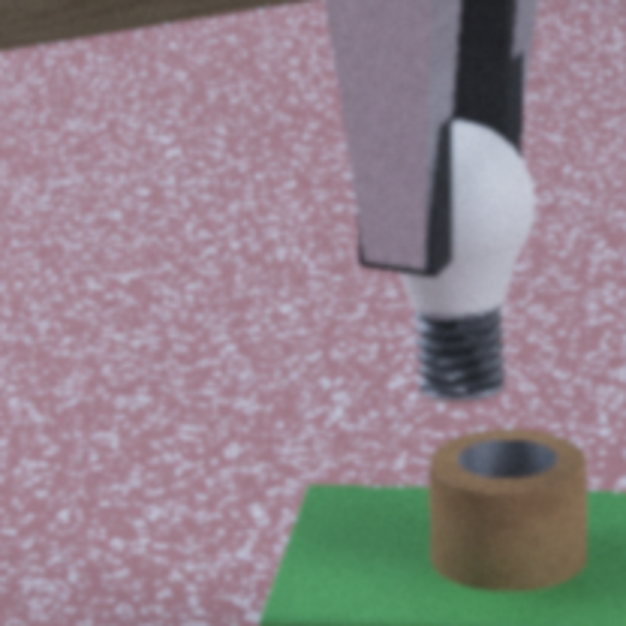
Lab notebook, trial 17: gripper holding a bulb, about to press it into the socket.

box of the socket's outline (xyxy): [457, 438, 557, 479]
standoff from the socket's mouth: 10 mm
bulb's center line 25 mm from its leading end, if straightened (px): (458, 209)

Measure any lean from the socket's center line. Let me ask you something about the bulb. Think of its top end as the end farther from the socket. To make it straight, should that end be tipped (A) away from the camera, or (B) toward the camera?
B
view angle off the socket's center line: 66.4°
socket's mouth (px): (507, 458)
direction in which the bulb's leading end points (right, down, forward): [0.04, 0.95, 0.32]
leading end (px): (462, 390)

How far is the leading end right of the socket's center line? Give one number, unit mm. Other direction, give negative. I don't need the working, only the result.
-6

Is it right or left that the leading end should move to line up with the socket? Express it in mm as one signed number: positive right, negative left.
6
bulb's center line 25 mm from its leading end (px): (452, 205)

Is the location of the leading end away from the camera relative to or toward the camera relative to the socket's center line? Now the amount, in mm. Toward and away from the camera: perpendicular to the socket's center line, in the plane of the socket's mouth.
0 mm
